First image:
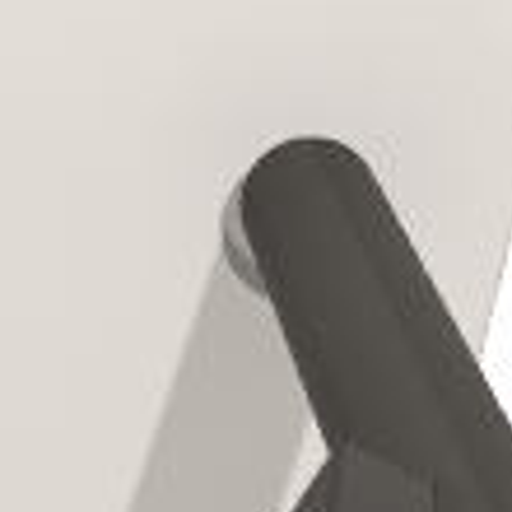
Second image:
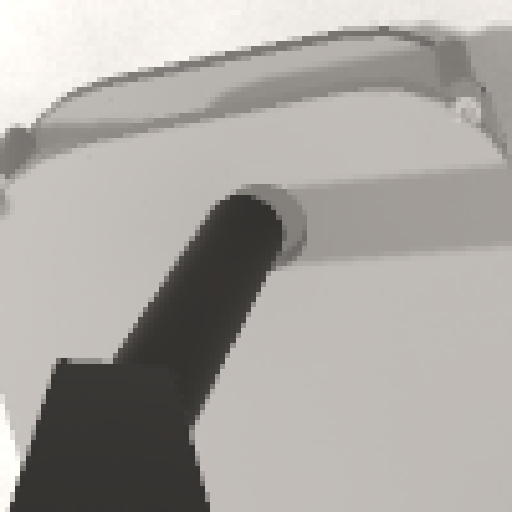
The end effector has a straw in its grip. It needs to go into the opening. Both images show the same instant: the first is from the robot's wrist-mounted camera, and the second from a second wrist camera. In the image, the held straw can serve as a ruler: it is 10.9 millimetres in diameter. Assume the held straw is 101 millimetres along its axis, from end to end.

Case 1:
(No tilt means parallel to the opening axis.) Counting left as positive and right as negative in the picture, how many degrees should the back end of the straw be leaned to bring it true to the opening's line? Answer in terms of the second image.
-7°

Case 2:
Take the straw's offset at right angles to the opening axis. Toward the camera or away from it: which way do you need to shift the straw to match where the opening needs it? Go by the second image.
Toward

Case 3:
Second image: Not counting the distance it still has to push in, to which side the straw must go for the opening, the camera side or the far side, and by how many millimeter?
To the camera side, 0.6 mm.

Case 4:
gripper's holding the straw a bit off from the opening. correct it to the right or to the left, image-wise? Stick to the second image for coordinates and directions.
to the right

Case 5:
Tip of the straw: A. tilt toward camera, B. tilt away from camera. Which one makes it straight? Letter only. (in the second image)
A
